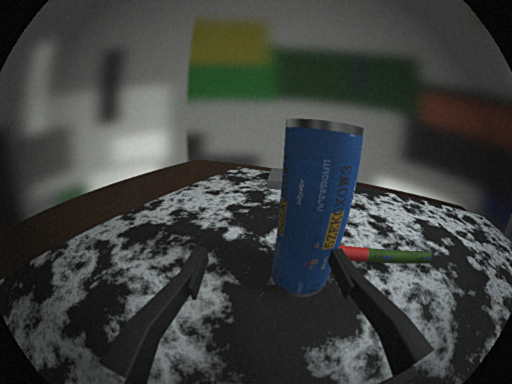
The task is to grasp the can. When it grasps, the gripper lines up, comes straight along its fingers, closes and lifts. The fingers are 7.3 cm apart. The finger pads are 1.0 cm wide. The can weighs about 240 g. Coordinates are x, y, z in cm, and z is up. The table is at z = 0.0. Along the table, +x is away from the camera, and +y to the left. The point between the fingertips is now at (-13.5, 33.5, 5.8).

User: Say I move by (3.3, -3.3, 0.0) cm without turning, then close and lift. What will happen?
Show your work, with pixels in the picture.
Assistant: Open fingertips: (262, 227) and (350, 226)
Their height above the table: 5.8 cm
Way in: clear.
The fingers overlap it by 2.2 cm from their tips.
Width at the pads: 5.1 cm
Once gripped, the pads press on it about 10° from head-on.
Weight: about 240 g
Center of mass: (313, 214)
The pads can hold that.
Answer: It's held firmly, and lifts cleanly.

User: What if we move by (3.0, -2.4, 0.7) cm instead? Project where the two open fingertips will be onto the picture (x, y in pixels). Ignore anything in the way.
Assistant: (250, 221) and (345, 221)

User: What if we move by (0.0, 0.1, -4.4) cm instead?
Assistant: (215, 296) and (312, 297)

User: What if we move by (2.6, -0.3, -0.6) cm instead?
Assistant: (220, 237) and (319, 239)

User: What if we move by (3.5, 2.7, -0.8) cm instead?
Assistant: (186, 230) and (278, 235)

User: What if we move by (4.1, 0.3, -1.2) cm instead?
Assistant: (217, 232) and (305, 235)

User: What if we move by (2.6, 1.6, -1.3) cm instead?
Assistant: (197, 242) and (293, 246)

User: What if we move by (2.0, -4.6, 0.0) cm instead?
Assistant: (281, 237) and (370, 234)
